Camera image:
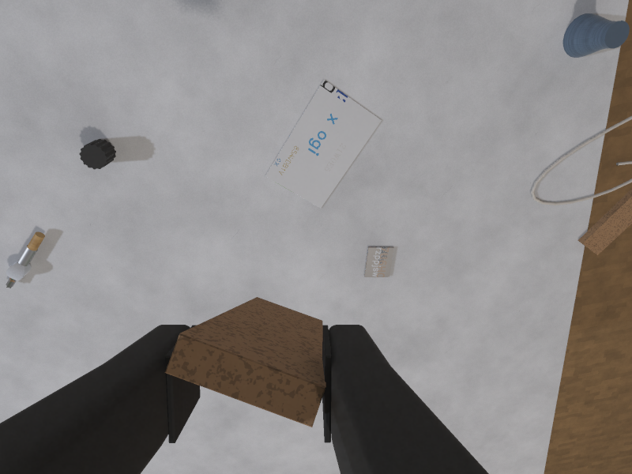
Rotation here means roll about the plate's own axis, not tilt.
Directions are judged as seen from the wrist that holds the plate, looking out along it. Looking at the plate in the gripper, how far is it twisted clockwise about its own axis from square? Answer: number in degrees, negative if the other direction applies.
19
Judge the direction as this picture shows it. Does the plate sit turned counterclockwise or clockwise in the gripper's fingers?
clockwise
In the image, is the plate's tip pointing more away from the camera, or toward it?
away
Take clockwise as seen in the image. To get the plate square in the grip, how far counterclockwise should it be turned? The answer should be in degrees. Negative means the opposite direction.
19
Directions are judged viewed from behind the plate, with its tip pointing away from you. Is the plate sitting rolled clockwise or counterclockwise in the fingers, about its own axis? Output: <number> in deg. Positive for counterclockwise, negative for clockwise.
-19
